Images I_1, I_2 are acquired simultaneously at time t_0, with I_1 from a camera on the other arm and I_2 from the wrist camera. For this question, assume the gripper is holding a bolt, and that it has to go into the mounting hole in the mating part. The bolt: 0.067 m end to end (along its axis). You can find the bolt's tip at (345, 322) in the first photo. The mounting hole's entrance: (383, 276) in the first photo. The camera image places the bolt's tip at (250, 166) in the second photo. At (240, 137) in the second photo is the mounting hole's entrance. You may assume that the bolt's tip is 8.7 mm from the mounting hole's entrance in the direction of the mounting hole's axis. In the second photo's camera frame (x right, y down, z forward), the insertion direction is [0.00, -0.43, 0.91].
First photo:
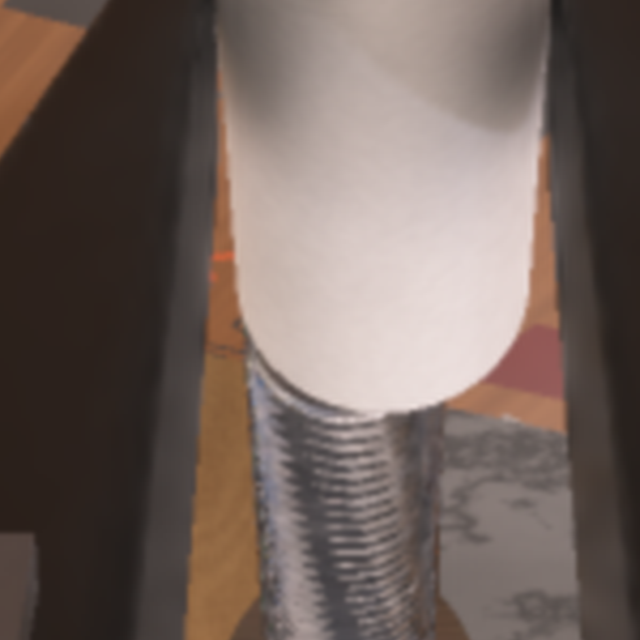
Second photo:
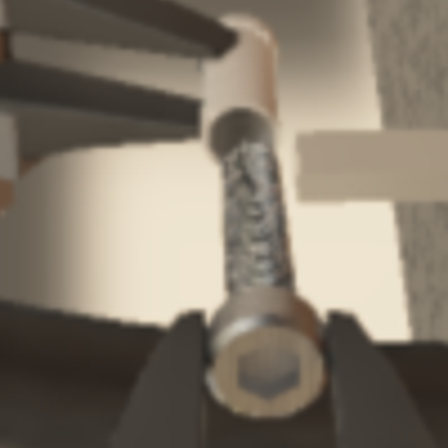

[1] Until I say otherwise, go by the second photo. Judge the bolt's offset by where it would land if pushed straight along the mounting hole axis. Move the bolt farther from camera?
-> No
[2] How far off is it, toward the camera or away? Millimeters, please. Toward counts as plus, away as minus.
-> -2.2 mm
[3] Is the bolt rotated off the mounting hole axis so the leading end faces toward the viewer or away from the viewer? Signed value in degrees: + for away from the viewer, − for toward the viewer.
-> -0.3
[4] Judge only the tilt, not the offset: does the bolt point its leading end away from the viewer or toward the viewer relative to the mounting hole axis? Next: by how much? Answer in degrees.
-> 0.3 degrees toward
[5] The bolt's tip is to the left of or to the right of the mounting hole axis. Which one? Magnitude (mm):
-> 1.6 mm right
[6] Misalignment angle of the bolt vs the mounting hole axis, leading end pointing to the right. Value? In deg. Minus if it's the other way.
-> -1.2
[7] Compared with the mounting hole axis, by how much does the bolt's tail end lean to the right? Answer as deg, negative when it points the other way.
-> 1.2
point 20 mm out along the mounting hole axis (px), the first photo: (383, 436)
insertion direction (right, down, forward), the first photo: [0.00, -0.64, -0.77]
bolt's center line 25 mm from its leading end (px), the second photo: (255, 229)
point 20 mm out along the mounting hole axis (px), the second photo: (242, 183)
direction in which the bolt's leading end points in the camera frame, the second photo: [-0.02, -0.43, 0.90]
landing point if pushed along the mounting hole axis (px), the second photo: (249, 147)
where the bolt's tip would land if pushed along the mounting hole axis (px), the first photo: (344, 248)
